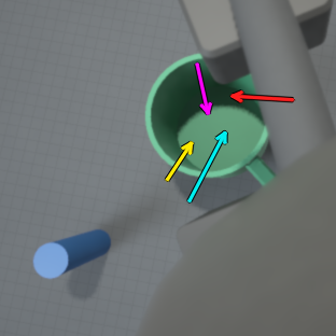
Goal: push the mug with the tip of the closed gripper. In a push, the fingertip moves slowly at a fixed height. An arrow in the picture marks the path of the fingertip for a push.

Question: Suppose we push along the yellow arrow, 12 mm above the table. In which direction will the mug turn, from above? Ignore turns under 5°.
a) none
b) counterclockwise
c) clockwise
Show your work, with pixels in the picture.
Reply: The push goes from (167, 179) to (191, 143).
In the picture, it goes mostly up.
The center of mass is at (222, 129). Projected to the push's height, it's at (224, 133).
The push's line passes left of the center of mass.
Pushing up, left of the center of mass, turns it clockwise.
Answer: c
